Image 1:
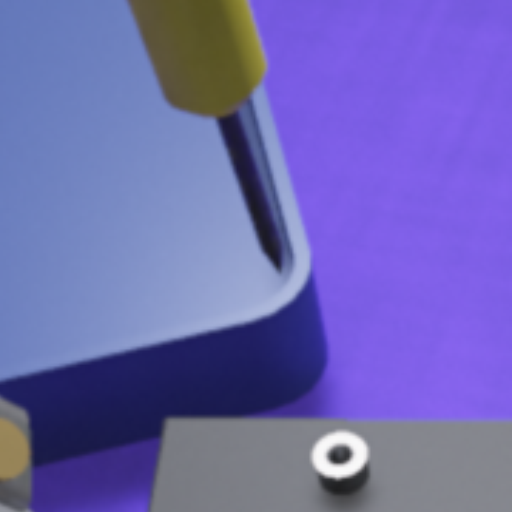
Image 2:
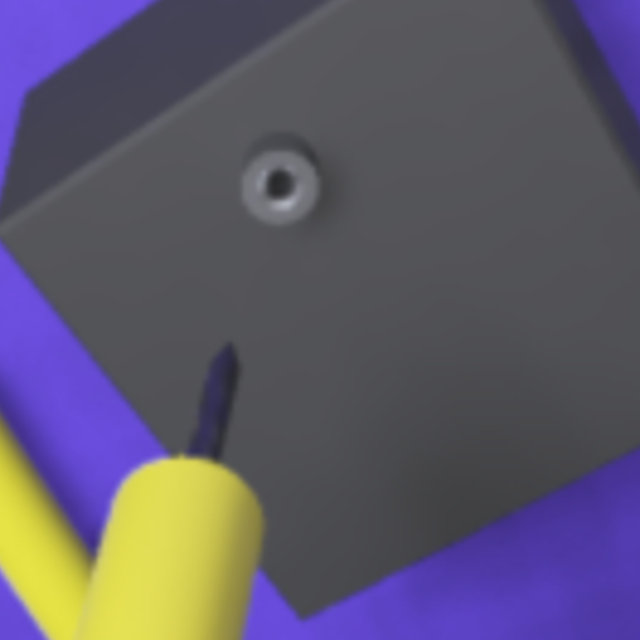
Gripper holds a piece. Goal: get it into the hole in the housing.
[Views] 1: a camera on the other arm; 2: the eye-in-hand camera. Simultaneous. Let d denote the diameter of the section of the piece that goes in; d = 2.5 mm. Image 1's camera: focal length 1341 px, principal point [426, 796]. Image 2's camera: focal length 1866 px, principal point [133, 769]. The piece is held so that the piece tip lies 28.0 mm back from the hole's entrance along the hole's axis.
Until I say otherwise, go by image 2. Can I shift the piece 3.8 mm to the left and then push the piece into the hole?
No. That move goes the wrong way. Tilt the piece's rear end 6 deg to the right, pivoting on its leading end. Shift the piece 3.8 mm to the right. Then guide it straight in.
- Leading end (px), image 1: [280, 273]
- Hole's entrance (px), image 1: [339, 454]
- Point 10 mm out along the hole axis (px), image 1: [328, 401]
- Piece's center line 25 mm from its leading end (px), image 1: [209, 63]
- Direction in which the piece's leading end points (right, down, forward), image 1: [0.17, 0.46, 0.87]
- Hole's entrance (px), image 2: [279, 187]
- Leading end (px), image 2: [230, 343]
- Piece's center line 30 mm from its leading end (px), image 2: [174, 580]
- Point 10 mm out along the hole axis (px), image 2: [280, 239]
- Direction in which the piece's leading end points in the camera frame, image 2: [0.16, -0.68, 0.72]
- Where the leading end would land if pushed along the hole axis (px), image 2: [236, 184]
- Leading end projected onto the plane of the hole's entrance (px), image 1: [318, 440]
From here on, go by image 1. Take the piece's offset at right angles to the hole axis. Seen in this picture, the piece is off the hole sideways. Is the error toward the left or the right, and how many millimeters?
Toward the left, 2.3 mm
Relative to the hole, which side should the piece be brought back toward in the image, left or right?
Right
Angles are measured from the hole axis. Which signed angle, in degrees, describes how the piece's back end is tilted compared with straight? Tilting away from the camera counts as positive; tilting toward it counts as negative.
+4°
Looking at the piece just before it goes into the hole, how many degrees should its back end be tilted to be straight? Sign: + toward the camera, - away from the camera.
+4°
